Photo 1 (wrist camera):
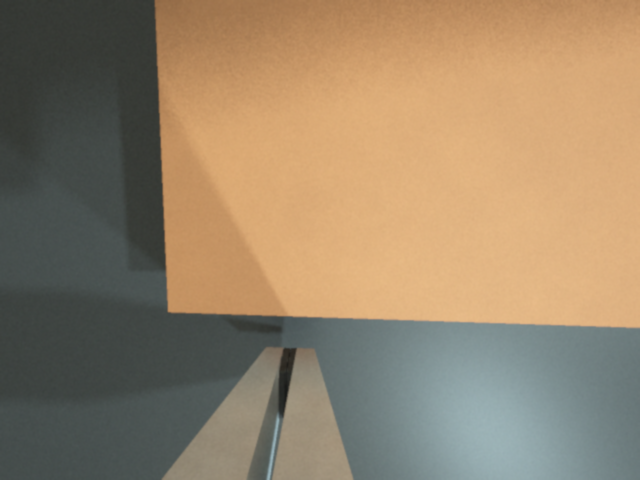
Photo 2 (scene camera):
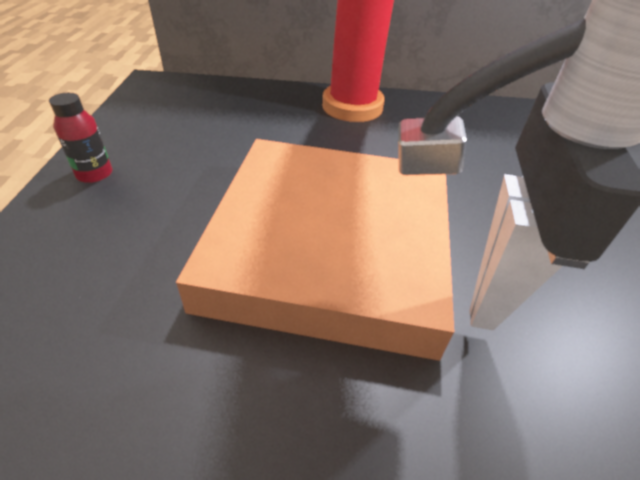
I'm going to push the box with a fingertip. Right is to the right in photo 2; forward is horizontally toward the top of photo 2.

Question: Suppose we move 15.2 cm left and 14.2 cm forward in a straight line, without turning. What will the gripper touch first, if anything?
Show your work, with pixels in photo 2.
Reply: Path of the gripper's tip: [480, 321] to [299, 203]
Height above the table: 1.7 cm to 1.7 cm
After 2.2 cm, a finger hits the box at [450, 283].
Answer: The box
